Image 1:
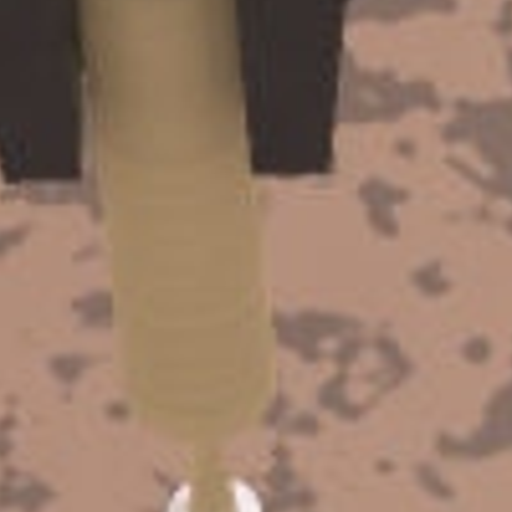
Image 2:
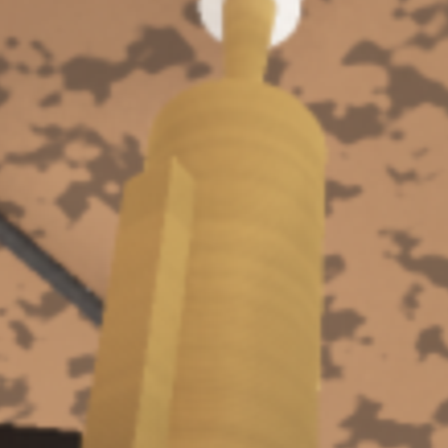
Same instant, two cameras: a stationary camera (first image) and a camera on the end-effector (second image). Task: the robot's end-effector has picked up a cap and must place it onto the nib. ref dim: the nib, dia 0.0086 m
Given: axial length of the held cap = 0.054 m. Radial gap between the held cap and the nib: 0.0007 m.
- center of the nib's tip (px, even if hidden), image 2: (242, 93)
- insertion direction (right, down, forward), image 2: [0.05, -0.63, 0.78]
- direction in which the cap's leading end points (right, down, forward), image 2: [0.05, -0.63, 0.78]
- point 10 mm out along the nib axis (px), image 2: (234, 180)
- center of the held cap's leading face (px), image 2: (237, 148)
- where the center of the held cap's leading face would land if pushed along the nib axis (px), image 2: (242, 93)
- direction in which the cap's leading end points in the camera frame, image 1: [0.00, 0.53, 0.85]
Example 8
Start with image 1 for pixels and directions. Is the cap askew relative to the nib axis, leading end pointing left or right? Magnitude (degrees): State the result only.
0 degrees
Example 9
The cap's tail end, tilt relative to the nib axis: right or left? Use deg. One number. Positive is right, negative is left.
0
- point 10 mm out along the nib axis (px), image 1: (197, 358)
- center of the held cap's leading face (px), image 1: (200, 385)
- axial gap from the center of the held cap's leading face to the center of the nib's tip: 6 mm
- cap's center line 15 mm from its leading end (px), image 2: (223, 294)
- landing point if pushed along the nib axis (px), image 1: (205, 433)
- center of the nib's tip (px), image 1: (205, 433)
